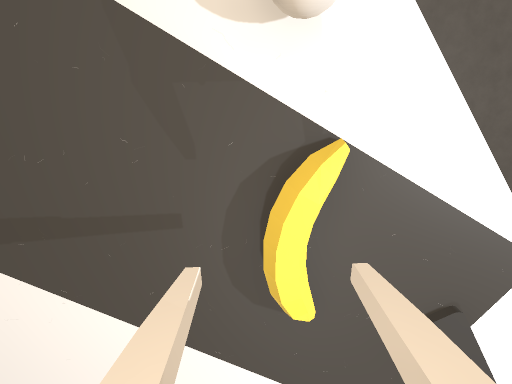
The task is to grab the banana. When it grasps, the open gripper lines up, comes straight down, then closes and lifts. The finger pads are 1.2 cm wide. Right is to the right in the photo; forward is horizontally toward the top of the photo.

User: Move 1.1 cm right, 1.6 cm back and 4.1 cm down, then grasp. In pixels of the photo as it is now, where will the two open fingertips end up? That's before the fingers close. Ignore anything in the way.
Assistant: (229, 258) and (344, 255)

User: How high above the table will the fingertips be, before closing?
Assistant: 4.0 cm

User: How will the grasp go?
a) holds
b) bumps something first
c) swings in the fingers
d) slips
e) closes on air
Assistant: e
